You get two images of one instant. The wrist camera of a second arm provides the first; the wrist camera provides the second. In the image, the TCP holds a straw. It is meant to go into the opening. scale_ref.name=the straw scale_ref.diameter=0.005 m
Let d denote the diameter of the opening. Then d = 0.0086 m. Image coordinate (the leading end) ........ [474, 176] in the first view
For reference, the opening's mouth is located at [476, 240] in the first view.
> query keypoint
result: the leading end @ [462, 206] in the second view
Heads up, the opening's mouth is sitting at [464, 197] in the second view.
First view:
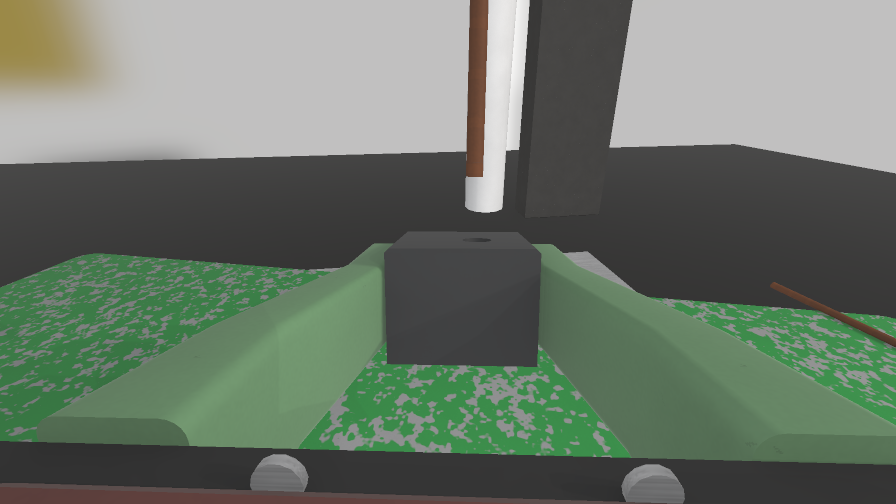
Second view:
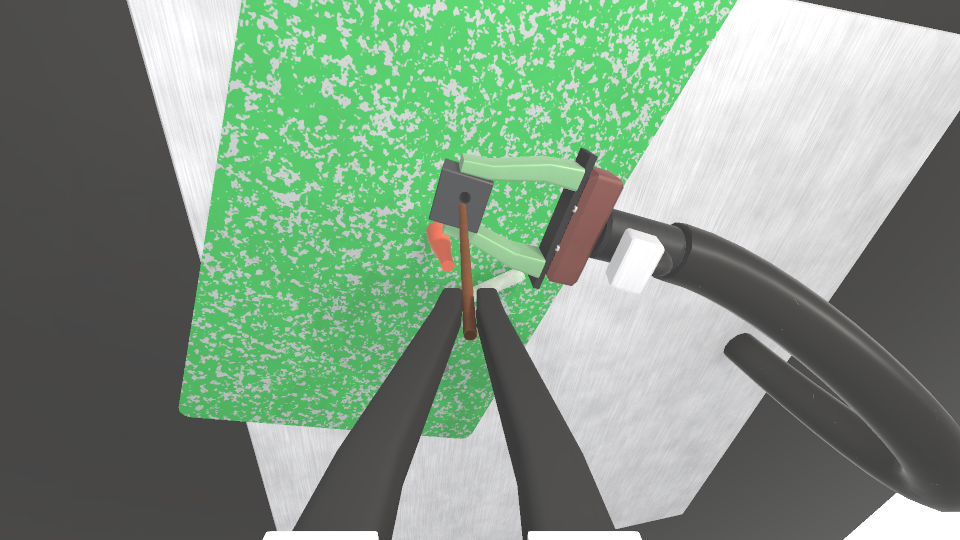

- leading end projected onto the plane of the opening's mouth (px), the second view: [463, 198]
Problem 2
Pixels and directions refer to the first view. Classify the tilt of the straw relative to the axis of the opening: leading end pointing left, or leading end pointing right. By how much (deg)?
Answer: left, 1.0°
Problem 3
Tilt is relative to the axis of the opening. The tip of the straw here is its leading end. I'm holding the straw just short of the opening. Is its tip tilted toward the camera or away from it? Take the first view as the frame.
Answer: Away from the camera.
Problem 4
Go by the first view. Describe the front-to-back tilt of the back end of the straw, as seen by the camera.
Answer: Leaning toward the camera
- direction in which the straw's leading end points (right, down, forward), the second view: [-0.06, -0.47, 0.88]
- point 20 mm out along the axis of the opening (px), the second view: [463, 206]
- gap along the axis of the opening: 18.4 mm
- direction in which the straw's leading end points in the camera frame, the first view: [-0.01, 0.98, 0.21]
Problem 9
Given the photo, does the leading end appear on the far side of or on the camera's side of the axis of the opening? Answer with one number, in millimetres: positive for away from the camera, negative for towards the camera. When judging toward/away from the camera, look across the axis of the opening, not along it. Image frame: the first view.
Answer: 0.9
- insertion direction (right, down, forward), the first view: [0.00, 0.99, 0.16]
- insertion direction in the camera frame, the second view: [0.00, -0.47, 0.88]
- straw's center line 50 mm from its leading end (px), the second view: [464, 236]
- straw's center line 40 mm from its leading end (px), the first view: [478, 24]
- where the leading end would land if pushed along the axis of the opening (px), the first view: [473, 239]
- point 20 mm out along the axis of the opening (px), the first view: [477, 170]
